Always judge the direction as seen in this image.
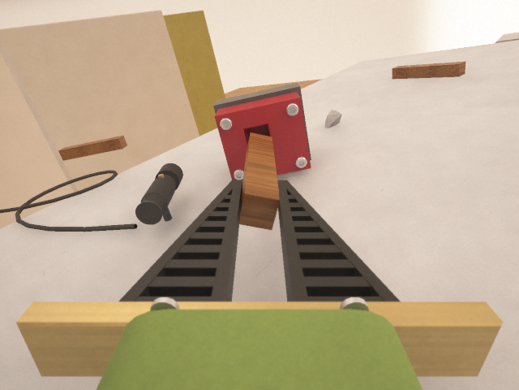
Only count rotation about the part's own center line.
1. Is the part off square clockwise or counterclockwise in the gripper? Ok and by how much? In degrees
Clockwise, 12°
